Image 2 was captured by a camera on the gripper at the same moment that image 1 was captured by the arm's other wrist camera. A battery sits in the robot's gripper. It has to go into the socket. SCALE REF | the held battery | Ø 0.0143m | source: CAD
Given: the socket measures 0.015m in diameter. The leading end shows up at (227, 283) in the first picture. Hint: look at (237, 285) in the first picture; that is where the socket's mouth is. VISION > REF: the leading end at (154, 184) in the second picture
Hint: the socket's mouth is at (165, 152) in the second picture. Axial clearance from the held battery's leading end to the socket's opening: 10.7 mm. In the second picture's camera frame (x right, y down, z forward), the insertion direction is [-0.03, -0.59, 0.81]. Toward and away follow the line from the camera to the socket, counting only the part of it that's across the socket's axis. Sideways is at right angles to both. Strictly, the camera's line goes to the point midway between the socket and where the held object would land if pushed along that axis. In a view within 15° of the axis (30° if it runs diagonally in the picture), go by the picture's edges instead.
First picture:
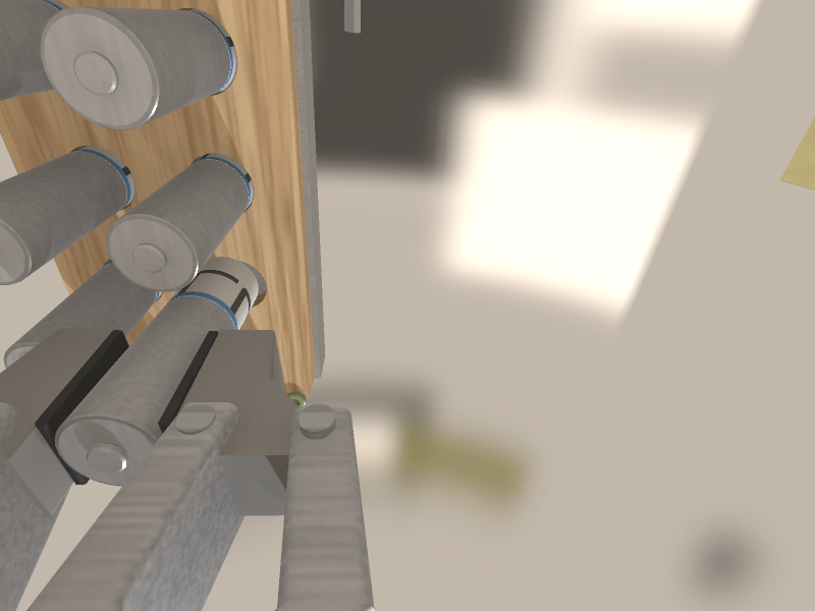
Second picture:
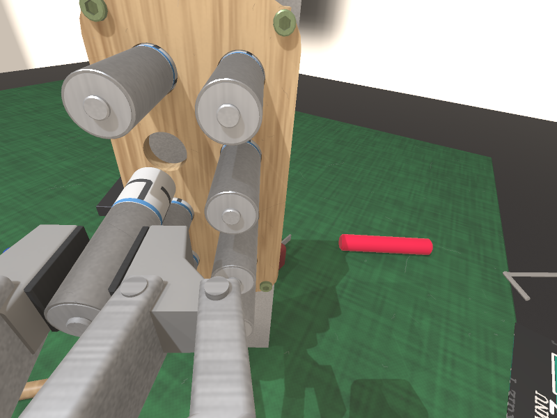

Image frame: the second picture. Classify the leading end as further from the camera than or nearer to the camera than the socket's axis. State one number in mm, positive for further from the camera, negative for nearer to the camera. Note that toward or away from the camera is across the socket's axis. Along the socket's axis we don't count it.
+6.7
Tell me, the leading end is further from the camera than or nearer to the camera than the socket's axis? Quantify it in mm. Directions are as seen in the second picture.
6.7 mm further
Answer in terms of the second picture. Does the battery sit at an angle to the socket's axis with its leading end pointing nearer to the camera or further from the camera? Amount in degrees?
3 degrees nearer
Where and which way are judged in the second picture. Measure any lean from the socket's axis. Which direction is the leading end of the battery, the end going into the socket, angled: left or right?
left
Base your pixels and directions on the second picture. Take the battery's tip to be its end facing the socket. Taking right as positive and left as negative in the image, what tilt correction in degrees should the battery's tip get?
2°
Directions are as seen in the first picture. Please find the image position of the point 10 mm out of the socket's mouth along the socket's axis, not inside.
(225, 306)
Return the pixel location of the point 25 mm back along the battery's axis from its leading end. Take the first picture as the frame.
(184, 346)
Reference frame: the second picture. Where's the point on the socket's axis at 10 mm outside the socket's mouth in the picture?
(156, 165)
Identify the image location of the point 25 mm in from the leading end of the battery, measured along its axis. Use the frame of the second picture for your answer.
(126, 237)
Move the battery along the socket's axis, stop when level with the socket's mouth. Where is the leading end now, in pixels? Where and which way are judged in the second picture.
(163, 169)
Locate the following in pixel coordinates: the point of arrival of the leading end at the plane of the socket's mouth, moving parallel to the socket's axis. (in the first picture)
(240, 262)
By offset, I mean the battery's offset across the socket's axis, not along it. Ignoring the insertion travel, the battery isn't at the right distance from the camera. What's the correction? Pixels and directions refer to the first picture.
Move it farther from the camera.
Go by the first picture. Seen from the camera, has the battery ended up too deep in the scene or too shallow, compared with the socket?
Too shallow
